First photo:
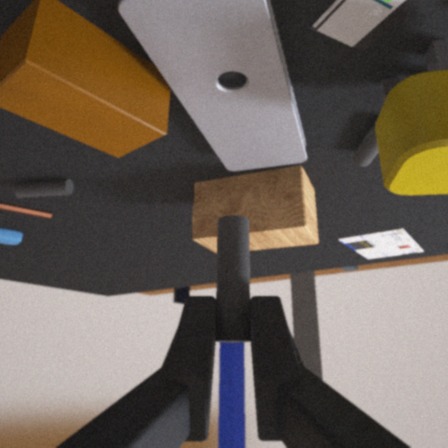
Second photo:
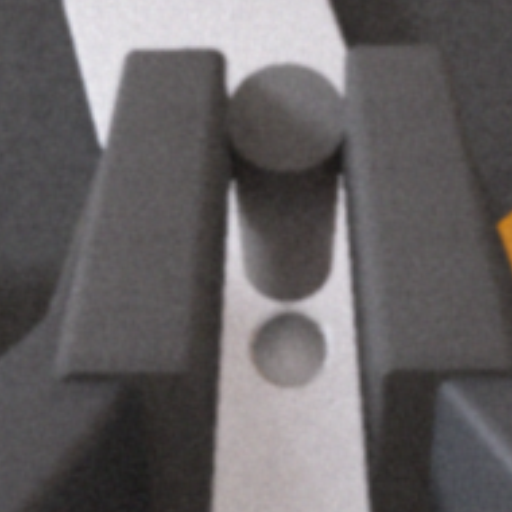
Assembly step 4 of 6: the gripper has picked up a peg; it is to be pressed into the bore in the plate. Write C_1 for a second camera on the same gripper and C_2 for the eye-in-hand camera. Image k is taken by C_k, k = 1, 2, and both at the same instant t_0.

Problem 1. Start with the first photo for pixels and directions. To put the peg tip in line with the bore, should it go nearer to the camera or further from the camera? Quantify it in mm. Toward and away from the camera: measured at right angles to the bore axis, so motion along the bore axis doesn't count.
5.6 mm further

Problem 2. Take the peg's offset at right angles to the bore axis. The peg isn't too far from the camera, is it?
No, it isn't.

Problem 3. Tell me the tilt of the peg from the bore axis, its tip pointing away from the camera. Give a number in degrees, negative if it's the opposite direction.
0.0

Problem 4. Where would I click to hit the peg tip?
(233, 220)

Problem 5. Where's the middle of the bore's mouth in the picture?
(232, 82)

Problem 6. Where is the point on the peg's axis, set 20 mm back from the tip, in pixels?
(233, 290)

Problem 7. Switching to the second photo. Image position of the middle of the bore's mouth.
(290, 346)

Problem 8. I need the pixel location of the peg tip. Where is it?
(287, 259)

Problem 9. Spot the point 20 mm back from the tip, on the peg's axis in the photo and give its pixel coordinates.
(286, 181)

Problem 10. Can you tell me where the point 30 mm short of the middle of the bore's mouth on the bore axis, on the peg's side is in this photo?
(290, 279)

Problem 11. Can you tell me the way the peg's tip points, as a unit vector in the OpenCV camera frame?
[0.01, 0.44, 0.90]

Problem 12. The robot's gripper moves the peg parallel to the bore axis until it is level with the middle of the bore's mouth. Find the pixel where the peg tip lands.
(289, 385)

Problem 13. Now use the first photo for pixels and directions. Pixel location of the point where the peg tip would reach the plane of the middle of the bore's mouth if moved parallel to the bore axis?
(233, 72)
